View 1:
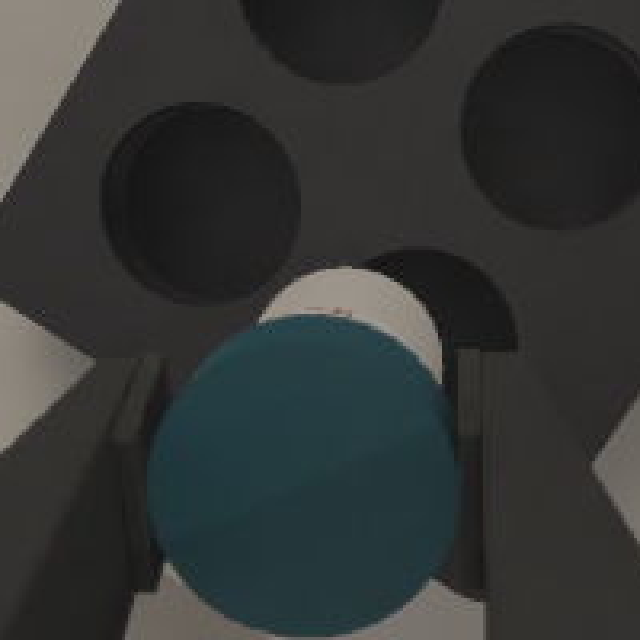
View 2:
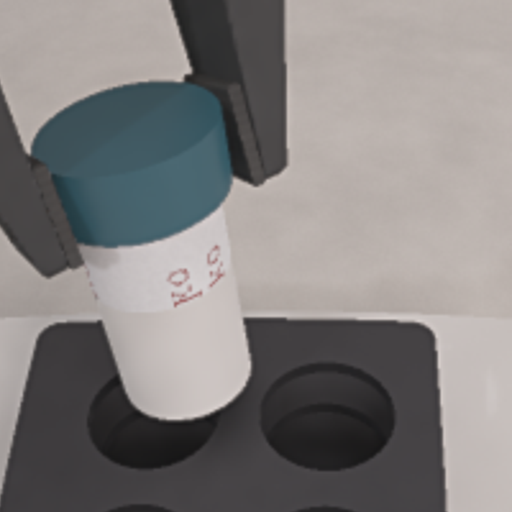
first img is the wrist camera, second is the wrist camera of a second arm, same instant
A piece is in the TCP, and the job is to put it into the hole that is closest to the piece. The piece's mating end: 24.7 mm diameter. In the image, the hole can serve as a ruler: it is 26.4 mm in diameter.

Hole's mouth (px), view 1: (418, 348)
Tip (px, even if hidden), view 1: (347, 360)
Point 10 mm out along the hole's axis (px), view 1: (414, 355)
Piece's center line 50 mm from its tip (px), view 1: (309, 473)
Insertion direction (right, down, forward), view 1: [0.02, -0.17, 0.99]
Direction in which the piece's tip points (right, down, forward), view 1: [0.00, -0.29, 0.96]
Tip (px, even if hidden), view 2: (188, 375)
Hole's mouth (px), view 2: (153, 413)
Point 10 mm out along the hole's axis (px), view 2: (145, 381)
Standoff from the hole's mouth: 4.1 mm
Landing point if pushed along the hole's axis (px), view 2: (190, 388)
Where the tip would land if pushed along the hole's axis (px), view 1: (350, 357)
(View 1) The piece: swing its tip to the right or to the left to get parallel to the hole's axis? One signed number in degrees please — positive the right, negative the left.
1
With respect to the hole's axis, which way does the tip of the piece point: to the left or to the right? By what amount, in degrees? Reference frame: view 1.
Left, 1°
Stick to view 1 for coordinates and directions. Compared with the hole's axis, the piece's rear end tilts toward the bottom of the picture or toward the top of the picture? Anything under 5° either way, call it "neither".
Down
